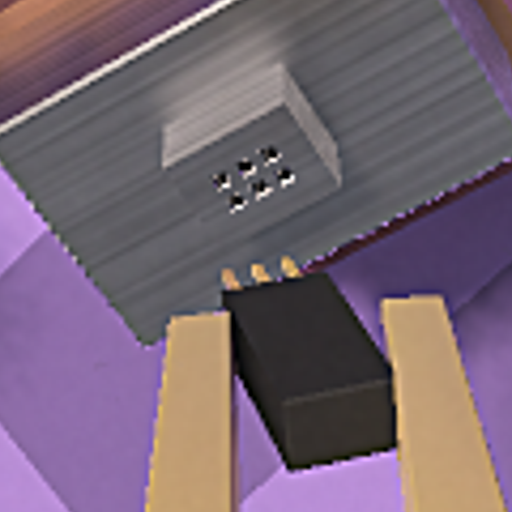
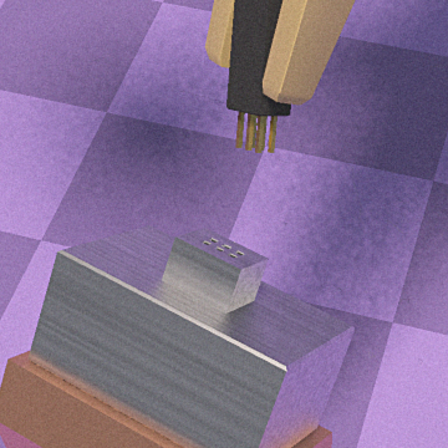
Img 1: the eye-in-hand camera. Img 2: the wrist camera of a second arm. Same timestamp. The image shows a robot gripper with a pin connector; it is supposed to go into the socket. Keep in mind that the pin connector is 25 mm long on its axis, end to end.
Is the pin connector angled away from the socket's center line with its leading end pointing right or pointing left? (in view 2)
Right
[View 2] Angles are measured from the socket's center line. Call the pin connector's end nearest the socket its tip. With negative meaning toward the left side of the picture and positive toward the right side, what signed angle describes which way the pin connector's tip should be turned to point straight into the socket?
-13°
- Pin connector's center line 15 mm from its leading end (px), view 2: (262,53)
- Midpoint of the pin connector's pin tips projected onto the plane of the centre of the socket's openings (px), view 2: (222,247)
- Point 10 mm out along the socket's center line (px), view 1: (255,237)
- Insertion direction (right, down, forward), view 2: [-0.31, 0.88, 0.35]
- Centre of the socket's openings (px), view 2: (222,247)
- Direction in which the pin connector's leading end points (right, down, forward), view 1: [-0.24, -0.43, 0.87]
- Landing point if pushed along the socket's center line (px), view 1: (252,178)
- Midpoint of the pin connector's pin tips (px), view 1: (257,282)
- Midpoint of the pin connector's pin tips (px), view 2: (254,150)
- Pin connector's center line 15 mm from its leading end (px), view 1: (306,364)
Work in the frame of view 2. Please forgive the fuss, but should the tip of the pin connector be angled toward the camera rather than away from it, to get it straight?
No
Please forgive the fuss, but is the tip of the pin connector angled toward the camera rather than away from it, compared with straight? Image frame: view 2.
Yes
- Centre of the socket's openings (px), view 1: (252,178)
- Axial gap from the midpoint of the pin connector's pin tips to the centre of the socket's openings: 17.2 mm
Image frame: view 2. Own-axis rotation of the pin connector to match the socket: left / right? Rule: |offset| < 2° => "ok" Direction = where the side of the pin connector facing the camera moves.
Right
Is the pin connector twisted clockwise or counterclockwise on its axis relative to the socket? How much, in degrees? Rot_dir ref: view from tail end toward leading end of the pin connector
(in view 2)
27° clockwise
